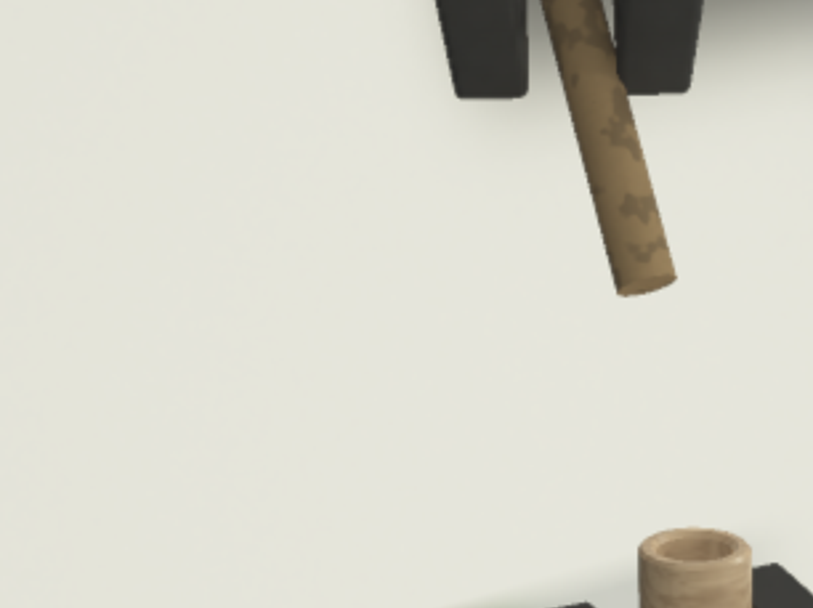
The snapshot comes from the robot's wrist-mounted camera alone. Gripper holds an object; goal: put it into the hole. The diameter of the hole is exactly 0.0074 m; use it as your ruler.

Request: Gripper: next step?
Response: Swing the object's back end 14° to the right and 23° toward the viewer, pivoting on its leading end. Move the object 4.2 mm to the right and 1.6 mm away from the viewer. Then slide it straight in.
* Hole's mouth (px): (694, 545)
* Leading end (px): (646, 286)
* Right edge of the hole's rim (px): (732, 545)
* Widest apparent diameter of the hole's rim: 77 px
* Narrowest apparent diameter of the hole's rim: 27 px
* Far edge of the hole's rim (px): (693, 532)
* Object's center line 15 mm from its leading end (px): (606, 134)
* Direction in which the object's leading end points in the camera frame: [0.24, 0.96, -0.17]
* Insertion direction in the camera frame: [0.03, 0.97, 0.24]
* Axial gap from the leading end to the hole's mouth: 25.7 mm
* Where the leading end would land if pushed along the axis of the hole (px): (650, 551)
